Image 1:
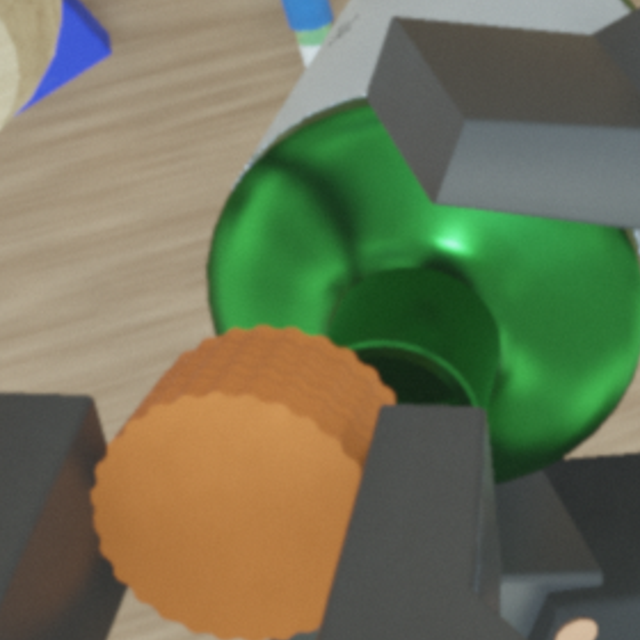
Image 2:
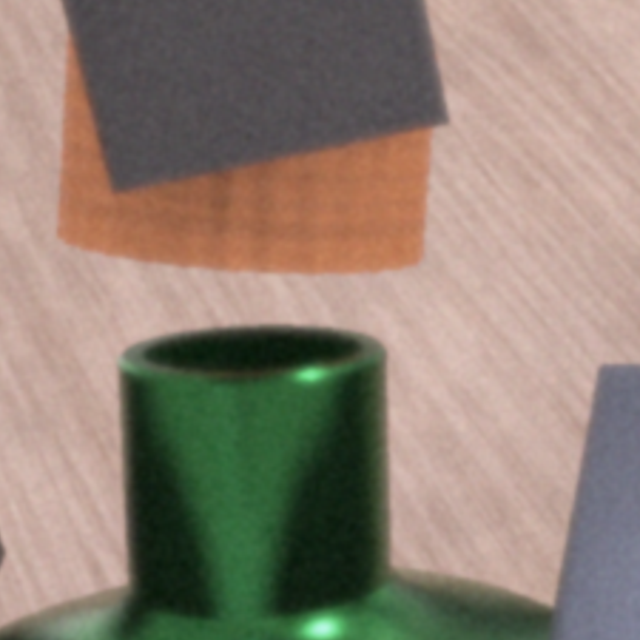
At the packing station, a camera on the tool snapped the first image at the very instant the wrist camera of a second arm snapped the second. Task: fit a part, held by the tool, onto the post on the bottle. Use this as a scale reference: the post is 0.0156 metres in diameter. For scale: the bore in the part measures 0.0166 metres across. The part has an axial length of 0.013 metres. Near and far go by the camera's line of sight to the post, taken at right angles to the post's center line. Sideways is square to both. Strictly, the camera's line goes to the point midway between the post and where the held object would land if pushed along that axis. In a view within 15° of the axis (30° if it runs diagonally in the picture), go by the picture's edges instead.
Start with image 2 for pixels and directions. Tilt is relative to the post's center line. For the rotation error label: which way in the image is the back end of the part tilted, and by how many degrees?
Right, 5°
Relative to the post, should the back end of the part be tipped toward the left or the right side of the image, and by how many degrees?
Toward the left side, 5 degrees
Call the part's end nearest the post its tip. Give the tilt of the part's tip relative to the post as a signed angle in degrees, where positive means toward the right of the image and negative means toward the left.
-5°
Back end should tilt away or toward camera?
toward
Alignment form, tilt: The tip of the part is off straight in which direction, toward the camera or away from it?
The tip is off straight by 2° toward the camera.
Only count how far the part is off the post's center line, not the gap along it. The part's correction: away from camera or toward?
Toward the camera.
